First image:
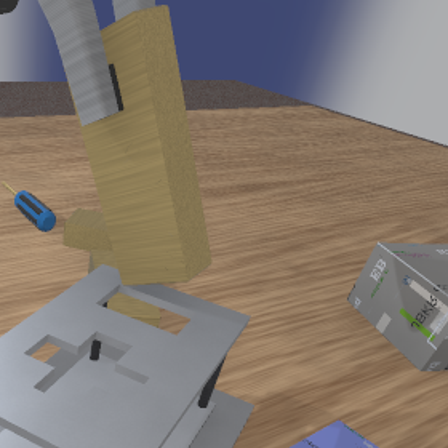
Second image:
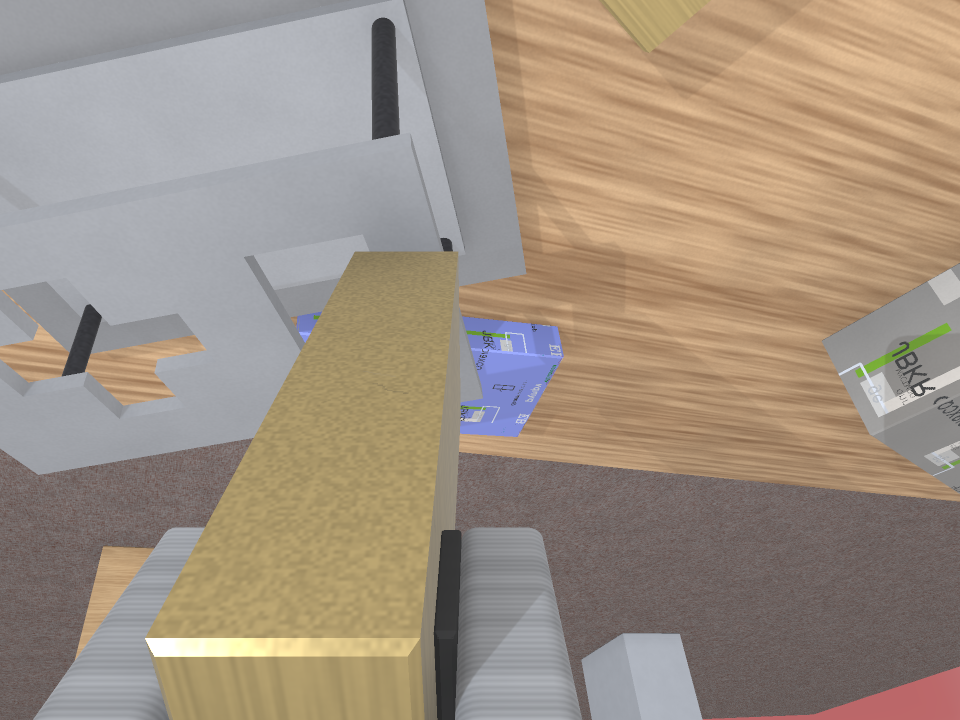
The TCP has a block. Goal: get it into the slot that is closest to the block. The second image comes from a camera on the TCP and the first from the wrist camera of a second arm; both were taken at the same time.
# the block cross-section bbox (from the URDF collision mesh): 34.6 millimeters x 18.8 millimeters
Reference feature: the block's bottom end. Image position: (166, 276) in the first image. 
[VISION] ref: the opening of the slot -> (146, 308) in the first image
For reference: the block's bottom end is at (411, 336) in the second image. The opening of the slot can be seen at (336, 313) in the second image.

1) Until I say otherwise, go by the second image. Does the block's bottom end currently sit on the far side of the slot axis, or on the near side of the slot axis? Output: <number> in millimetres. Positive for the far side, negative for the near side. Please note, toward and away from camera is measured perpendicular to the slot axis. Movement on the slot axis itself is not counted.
-3.7

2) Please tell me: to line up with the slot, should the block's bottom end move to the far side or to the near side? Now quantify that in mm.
3.7 mm to the far side

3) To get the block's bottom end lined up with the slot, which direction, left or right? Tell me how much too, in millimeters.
14.6 mm left

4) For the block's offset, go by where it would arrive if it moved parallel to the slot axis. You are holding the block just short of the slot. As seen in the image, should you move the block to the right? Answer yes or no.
No

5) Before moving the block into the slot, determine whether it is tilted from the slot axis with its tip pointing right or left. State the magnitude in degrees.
8 deg right

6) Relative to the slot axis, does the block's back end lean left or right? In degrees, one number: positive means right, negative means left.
-8

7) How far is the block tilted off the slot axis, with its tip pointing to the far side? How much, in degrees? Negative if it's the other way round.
+25

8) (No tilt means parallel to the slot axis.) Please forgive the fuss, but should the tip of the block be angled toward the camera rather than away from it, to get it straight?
Yes

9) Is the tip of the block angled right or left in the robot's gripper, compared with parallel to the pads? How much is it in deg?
0 deg

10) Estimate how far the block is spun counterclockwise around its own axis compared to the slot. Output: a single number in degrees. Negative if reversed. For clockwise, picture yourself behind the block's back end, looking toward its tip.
-10
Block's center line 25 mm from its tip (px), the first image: (153, 217)
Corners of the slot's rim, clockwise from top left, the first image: (95, 303), (119, 284), (196, 312), (176, 335)
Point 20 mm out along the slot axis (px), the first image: (156, 264)
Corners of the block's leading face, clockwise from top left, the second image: (360, 254), (454, 254), (456, 409), (372, 409)
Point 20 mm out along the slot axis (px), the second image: (333, 394)
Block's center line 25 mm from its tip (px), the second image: (397, 400)
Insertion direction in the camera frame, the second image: [-0.10, -0.79, 0.61]
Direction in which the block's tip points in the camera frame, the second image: [0.00, -0.44, 0.90]
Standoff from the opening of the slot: 9.1 mm
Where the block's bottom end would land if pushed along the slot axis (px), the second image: (409, 301)
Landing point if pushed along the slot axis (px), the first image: (161, 295)
